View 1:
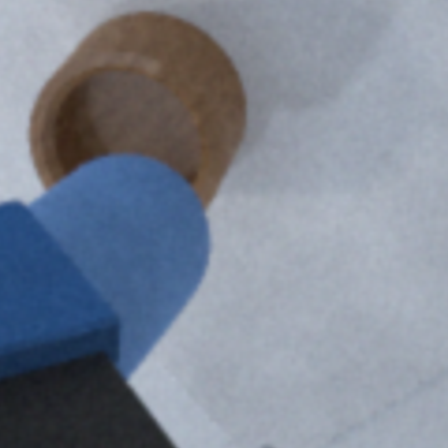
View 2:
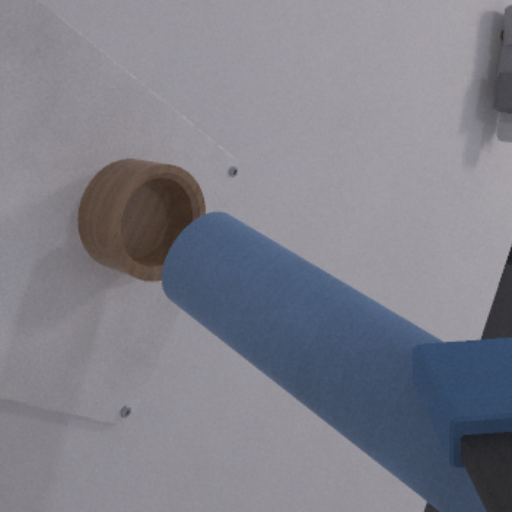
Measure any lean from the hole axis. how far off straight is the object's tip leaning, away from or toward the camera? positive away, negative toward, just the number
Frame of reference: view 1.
+14.2°
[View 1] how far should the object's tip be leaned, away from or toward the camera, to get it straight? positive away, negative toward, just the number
-14.2°
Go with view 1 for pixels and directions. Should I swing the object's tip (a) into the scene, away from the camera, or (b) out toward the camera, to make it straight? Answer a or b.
b
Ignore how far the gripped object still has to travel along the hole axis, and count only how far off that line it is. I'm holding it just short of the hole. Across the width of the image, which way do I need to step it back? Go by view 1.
To the left.
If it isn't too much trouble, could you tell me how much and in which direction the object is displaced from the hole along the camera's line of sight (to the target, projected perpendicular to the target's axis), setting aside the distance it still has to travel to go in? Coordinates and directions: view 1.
5.8 mm toward the camera
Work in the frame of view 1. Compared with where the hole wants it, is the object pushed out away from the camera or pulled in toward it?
Pulled in
